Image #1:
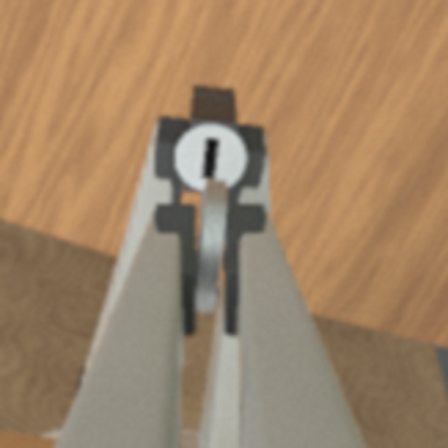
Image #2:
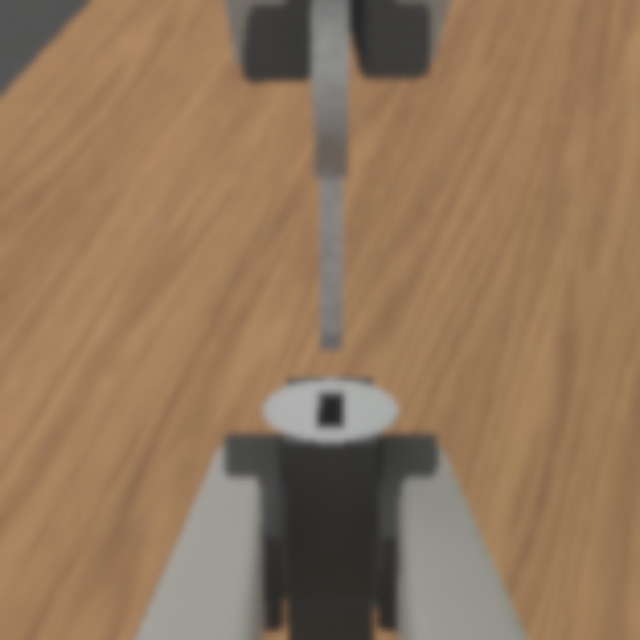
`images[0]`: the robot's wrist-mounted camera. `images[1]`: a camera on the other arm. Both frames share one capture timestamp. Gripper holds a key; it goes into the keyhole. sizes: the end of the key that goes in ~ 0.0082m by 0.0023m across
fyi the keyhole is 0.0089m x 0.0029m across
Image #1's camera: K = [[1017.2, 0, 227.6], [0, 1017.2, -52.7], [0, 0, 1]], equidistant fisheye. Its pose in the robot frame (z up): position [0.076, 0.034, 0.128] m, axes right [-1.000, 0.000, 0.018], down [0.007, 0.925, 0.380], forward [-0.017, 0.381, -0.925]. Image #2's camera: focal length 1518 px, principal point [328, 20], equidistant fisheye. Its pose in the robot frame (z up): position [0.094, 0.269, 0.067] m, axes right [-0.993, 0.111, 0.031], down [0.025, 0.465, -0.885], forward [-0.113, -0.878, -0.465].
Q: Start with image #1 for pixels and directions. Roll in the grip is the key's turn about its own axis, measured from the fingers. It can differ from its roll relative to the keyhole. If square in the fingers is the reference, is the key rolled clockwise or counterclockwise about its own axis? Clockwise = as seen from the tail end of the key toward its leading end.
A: Clockwise

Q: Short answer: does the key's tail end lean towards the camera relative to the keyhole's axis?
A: Yes

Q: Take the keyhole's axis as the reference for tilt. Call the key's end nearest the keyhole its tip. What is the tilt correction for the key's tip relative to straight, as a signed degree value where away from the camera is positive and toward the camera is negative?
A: -4°

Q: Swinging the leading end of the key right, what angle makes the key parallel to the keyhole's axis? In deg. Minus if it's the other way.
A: 0

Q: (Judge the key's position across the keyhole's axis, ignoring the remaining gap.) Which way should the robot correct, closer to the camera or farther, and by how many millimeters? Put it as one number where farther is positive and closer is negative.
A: -4.3 mm

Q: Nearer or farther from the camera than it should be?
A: farther

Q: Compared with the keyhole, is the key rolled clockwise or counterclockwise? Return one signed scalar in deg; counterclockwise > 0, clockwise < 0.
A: 0
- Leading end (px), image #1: [208, 194]
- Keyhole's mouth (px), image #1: [210, 158]
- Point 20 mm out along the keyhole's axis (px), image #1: [210, 193]
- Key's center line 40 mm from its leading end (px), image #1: [209, 268]
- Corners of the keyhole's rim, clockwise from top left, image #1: [205, 136], [220, 138], [215, 179], [201, 178]
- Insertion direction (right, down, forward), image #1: [-0.02, -0.12, 0.99]
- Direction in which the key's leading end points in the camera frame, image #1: [-0.02, -0.05, 1.00]
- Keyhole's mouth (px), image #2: [330, 409]
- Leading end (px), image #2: [331, 347]
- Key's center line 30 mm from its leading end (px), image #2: [331, 54]
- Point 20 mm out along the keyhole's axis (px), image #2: [330, 233]
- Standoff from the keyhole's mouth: 9.3 mm
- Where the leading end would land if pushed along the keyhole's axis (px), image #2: [331, 428]
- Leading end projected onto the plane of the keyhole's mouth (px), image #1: [208, 178]

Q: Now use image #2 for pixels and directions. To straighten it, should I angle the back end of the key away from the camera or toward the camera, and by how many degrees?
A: Toward the camera, 4 degrees

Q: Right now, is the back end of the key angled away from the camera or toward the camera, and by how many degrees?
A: Away from the camera, 4 degrees
